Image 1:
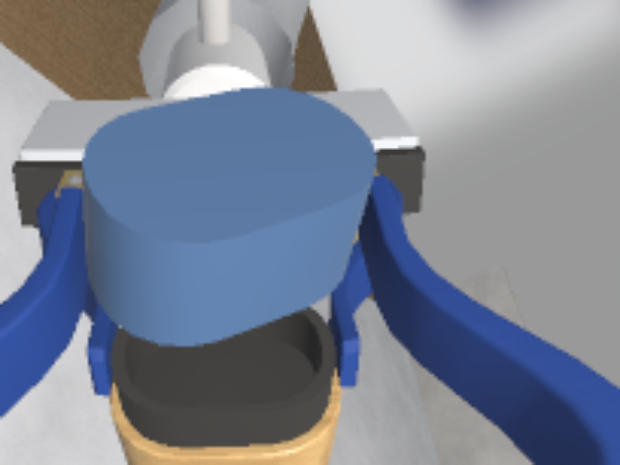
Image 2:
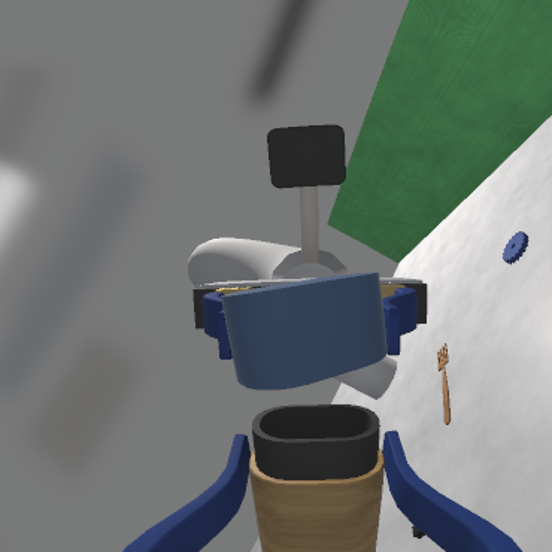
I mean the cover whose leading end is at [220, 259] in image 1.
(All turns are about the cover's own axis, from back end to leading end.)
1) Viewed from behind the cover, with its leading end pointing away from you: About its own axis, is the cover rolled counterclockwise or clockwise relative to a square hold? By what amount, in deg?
26° counterclockwise
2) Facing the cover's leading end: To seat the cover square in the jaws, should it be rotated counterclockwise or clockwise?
counterclockwise
